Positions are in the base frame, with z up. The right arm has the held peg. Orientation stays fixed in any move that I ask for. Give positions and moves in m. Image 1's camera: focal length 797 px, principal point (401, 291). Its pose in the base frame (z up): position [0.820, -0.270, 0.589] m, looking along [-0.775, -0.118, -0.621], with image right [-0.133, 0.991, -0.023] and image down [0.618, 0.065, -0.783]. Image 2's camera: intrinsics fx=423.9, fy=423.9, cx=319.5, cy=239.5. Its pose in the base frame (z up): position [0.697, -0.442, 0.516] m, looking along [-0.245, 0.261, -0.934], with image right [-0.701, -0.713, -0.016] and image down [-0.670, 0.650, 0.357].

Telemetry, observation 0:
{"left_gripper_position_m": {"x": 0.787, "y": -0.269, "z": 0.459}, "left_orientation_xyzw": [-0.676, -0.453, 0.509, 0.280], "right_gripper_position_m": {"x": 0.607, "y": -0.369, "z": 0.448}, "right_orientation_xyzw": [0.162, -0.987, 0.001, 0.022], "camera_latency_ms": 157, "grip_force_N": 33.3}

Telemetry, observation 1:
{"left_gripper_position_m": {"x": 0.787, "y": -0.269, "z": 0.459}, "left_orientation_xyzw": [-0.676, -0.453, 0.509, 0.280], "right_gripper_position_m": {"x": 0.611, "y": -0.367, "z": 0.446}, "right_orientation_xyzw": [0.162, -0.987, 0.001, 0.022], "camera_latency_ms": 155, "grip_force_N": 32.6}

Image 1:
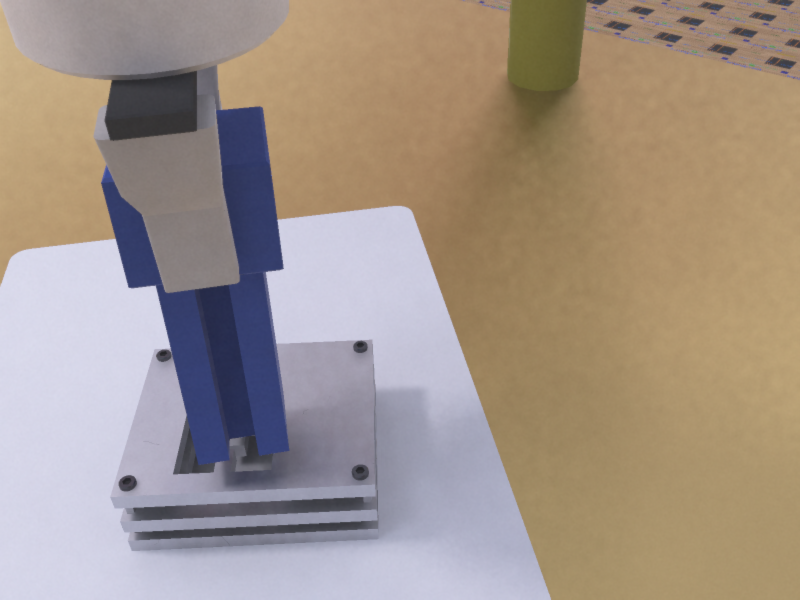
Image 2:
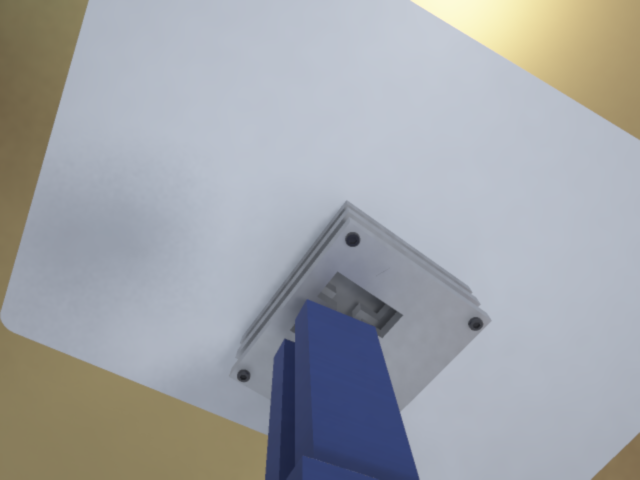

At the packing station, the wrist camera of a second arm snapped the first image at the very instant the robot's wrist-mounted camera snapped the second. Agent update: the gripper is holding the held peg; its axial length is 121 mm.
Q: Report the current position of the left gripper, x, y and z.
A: {"x": 0.787, "y": -0.269, "z": 0.459}
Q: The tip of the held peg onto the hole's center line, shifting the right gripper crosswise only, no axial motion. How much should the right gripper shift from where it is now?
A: {"x": -0.005, "y": -0.009, "z": 0.000}
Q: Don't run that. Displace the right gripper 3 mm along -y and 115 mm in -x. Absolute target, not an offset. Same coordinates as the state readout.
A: {"x": 0.496, "y": -0.370, "z": 0.446}
